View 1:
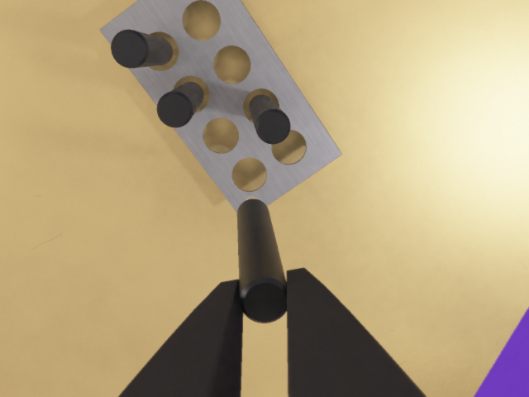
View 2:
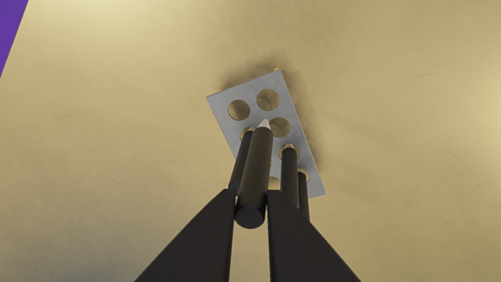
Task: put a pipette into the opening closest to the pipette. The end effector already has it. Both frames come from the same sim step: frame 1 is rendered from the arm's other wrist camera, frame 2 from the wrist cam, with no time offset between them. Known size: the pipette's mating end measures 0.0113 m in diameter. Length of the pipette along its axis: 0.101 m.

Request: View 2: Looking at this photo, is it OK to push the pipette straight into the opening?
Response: Yes. It's lined up and straight, so guide it straight in.

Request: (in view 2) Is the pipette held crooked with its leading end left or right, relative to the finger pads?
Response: Right
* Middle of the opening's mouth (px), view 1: (249, 174)
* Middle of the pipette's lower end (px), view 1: (250, 197)
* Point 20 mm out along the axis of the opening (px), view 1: (250, 184)
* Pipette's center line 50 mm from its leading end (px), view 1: (255, 235)
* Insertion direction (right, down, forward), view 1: [-0.06, -0.27, 0.96]
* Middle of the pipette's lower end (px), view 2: (265, 120)
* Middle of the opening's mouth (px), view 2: (267, 100)
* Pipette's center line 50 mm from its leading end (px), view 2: (259, 156)
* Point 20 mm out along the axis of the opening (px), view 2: (266, 108)
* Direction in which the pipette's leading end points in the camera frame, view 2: [0.10, -0.44, 0.89]
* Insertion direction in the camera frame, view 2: [0.10, -0.43, 0.90]
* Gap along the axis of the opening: 0.0431 m
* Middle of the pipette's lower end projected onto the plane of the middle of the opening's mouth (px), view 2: (269, 99)
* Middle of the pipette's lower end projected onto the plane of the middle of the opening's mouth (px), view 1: (247, 176)
